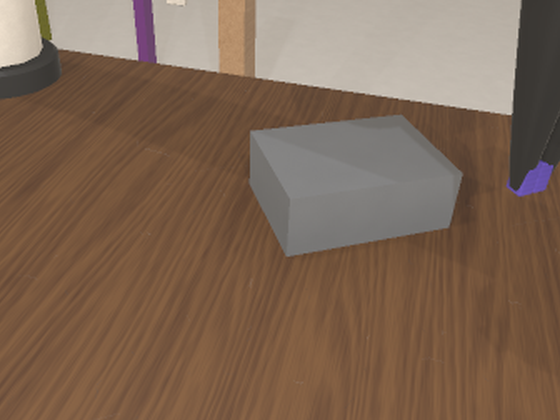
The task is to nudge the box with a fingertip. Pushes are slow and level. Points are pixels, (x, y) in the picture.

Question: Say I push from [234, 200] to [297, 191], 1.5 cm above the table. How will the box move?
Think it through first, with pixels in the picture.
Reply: In the picture, it goes mostly right.
The center of mass is at [349, 179]. Projected to the push's height, it's at [348, 184].
The push's line passes through the center of mass.
Pushing right, through the center of mass, slides it with almost no turn.
Answer: It slides along with almost no turn.
